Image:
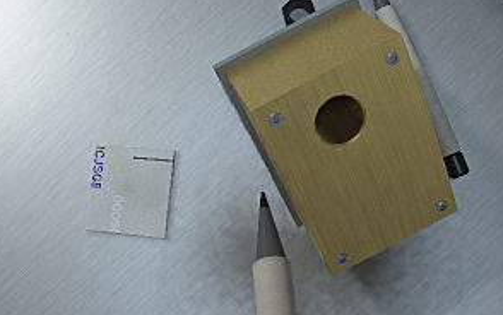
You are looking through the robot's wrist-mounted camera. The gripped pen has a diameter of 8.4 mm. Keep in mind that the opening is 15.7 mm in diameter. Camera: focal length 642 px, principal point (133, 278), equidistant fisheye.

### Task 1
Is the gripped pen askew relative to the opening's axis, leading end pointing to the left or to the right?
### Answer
Right

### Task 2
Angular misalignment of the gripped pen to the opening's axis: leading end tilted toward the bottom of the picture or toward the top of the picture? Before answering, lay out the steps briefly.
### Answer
Leading end at (262, 192)
30 mm back along its center line: (276, 311)
If it were straight, that would be at (300, 267)
The difference has a component of 54.5 px toward the bottom of the picture
At about 4.1 px/mm, that's 54.5 / 4.1 = 13.3 mm
Its tail end leans asin(13.3 / 30) = 26° that way, so its leading end points toward the top of the picture
=> Up

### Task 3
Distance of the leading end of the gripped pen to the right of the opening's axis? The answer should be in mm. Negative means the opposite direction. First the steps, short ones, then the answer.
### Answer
Leading end at (262, 192), opening at (340, 120)
Gap along the axis ≈ 42.0 mm
Pushed straight in, it lands at (226, 123)
Its miss has a component of 114.3 px to the left
Scale that way ≈ 3.26 px/mm
Offset = 114.3 / 3.26 = 35.1 mm
=> -35.1
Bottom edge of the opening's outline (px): (337, 144)
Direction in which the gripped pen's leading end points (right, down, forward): [0.00, -0.88, 0.47]
